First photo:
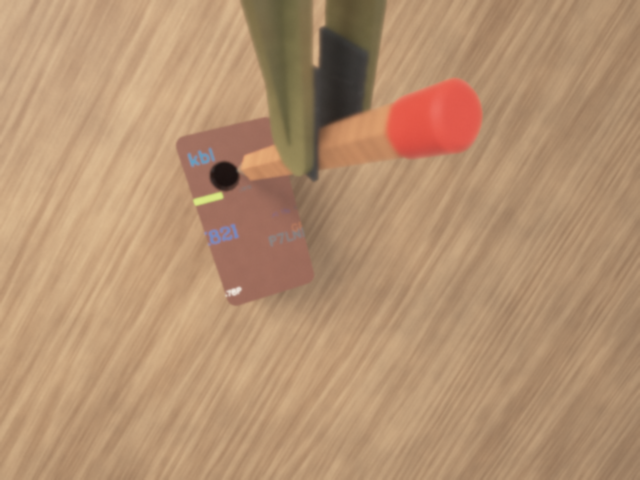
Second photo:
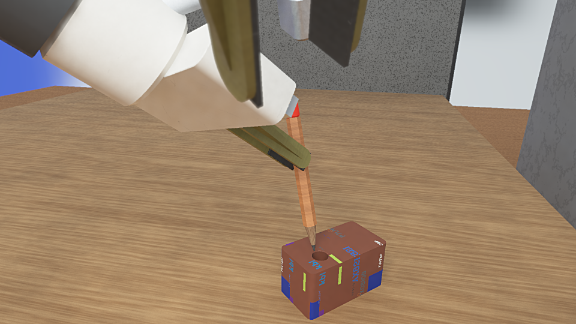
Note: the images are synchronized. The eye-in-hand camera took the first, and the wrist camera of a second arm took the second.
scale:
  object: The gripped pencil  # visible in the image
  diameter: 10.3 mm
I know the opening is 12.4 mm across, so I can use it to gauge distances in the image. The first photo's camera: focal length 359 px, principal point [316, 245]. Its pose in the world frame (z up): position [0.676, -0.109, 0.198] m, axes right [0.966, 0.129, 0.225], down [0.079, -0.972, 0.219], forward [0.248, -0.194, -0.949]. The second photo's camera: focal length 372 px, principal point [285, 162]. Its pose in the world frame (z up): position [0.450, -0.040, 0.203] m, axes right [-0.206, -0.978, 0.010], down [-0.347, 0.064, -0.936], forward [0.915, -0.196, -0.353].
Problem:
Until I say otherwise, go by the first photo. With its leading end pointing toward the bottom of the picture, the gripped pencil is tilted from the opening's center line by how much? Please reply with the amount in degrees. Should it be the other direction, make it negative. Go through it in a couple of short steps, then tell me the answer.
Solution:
Leading end at [238, 170]
50 mm back along its center line: [286, 158]
If it were straight, that would be at [241, 174]
The difference has a component of 15.5 px toward the top of the picture
At about 3.54 px/mm, that's 15.5 / 3.54 = 4.4 mm
Its tail end leans asin(4.4 / 50) = 5° that way, so its leading end points toward the bottom of the picture
=> 5
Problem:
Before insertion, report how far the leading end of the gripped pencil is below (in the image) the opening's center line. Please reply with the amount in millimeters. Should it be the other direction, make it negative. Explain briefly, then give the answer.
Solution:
Leading end at [238, 170], opening at [225, 176]
Gap along the axis ≈ 1.1 mm
Pushed straight in, it lands at [238, 170]
Its miss has a component of 5.9 px toward the top of the picture
Scale that way ≈ 2.44 px/mm
Offset = 5.9 / 2.44 = 2.4 mm
=> -2.4
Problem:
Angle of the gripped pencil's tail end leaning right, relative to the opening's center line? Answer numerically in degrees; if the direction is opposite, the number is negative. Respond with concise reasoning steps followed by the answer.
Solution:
Leading end at [238, 170]
50 mm back along its center line: [286, 158]
If it were straight, that would be at [241, 174]
The difference has a component of 45.7 px right
At about 3.47 px/mm, that's 45.7 / 3.47 = 13.2 mm
Its tail end leans asin(13.2 / 50) = 15° that way, so its leading end points left
=> 15
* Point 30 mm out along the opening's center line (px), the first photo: [223, 179]
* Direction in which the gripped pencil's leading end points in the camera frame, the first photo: [-0.47, -0.11, 0.87]
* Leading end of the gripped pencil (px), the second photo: [314, 250]
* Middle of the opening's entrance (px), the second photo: [320, 255]
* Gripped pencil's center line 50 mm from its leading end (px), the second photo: [304, 186]
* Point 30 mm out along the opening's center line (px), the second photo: [321, 220]
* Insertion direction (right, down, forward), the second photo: [-0.01, 0.94, 0.35]
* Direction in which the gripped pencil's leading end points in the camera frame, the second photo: [0.16, 0.98, 0.13]
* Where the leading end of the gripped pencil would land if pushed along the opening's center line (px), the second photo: [314, 252]
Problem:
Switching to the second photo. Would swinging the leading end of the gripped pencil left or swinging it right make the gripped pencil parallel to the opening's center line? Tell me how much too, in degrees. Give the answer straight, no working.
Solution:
Left, 11 degrees
